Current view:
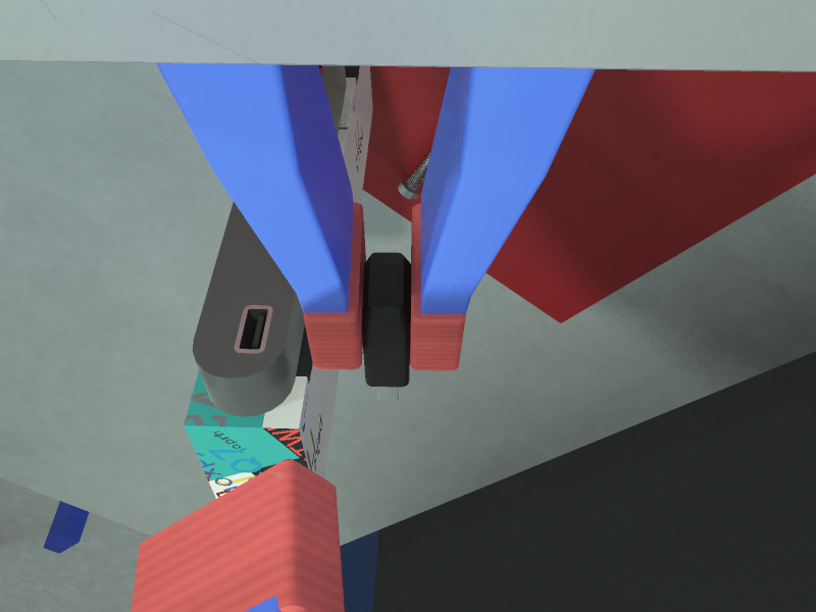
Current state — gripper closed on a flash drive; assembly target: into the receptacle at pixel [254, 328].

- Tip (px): [388, 376]
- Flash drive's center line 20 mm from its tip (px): [387, 332]
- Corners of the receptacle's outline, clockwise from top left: [248, 308], [268, 309], [259, 349], [238, 349]
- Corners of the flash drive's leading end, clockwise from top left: [379, 352], [399, 353], [398, 400], [378, 400]
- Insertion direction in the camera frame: [0.02, 0.65, 0.76]
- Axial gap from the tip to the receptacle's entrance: 2.2 mm
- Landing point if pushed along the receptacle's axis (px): [389, 382]
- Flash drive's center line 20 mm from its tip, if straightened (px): [384, 319]
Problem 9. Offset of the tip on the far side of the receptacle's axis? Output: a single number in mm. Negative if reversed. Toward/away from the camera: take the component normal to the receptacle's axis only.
-22.9
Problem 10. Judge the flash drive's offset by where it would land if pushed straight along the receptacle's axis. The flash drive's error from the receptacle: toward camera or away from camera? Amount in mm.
Toward camera, 22.9 mm.
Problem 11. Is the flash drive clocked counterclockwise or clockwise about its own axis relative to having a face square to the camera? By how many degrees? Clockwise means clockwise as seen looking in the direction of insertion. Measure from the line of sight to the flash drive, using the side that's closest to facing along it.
Clockwise, 3°
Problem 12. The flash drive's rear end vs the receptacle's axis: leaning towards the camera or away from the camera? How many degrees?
Towards, 9°
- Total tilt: 9°
